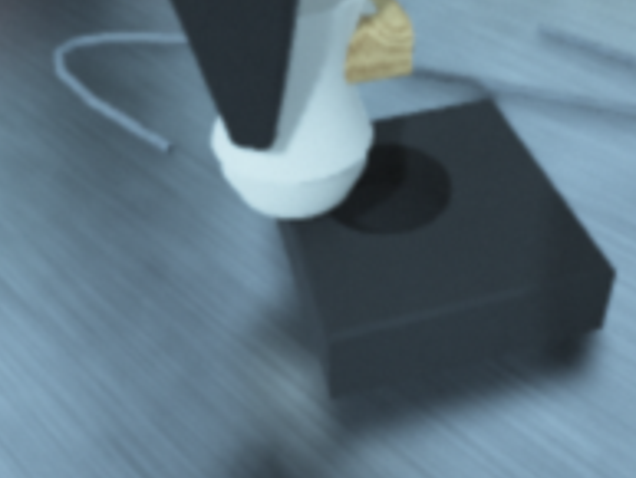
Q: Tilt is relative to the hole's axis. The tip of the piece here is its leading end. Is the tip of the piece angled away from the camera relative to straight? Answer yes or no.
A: no

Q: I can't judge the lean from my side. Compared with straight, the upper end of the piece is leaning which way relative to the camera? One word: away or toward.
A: away

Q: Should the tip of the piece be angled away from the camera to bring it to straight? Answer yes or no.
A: yes

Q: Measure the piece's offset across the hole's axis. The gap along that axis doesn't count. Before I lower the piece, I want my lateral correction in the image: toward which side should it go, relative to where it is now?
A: The right.

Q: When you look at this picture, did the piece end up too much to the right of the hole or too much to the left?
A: left

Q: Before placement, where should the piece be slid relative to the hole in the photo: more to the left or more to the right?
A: It should be slid more to the right.

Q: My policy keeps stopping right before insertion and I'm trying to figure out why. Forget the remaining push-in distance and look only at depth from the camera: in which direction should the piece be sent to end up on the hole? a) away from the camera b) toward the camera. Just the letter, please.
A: a

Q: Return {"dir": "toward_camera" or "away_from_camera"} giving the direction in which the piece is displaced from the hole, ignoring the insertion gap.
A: {"dir": "toward_camera"}
